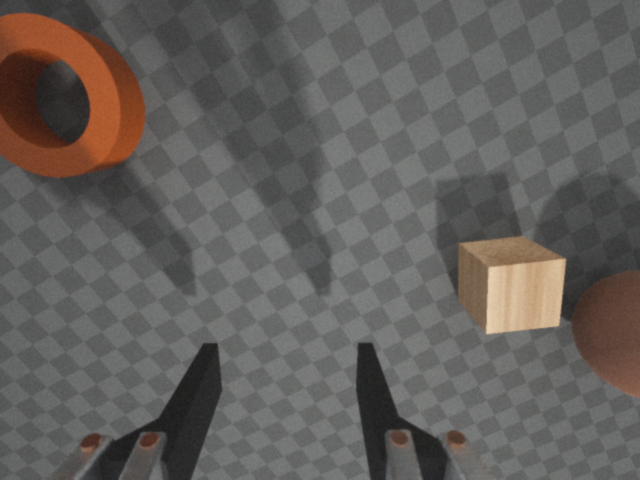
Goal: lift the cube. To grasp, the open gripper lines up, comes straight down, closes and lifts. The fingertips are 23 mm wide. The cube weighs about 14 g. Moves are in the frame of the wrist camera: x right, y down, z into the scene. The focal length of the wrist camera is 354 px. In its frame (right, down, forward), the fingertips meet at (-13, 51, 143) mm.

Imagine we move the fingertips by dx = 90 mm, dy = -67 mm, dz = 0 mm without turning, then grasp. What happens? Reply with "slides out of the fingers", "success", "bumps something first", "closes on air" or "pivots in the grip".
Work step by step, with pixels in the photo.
Open fingertips: (443, 201) and (578, 202)
Their height above the table: 11 mm
Way in: clear.
Between the pads: nothing. They close 6 mm to the side of it.
Answer: closes on air
